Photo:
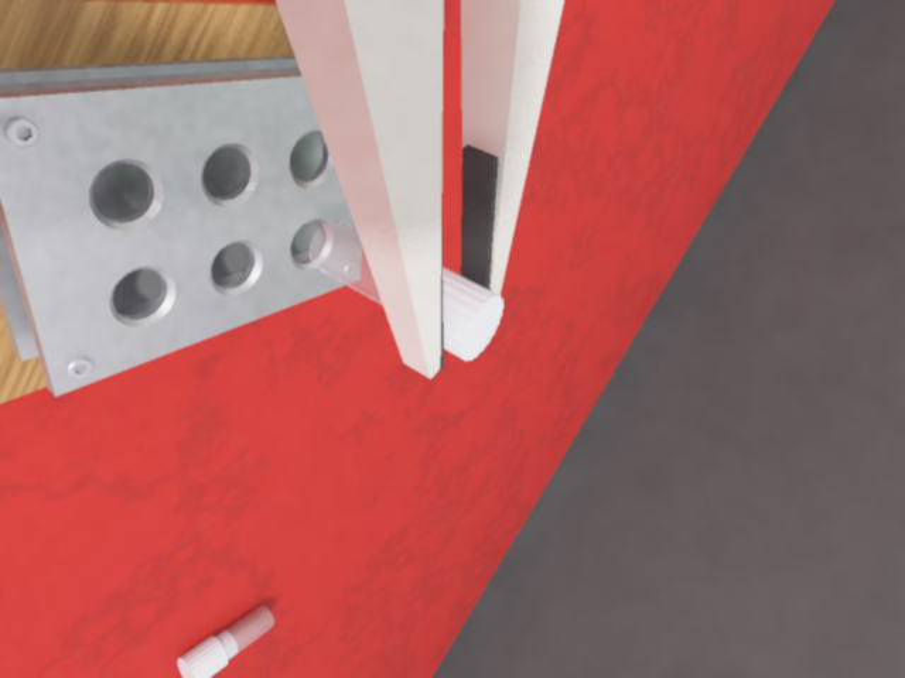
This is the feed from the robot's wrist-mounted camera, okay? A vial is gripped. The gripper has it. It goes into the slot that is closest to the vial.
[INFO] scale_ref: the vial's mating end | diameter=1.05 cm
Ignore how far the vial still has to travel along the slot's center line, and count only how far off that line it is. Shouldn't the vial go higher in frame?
Yes

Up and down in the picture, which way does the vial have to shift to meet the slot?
Up

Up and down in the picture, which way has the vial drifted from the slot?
Down

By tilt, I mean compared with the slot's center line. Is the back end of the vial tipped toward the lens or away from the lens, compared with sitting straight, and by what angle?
Away from the lens, 7°

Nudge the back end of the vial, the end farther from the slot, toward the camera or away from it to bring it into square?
Toward the camera

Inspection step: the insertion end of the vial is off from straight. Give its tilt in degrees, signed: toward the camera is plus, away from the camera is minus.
7°
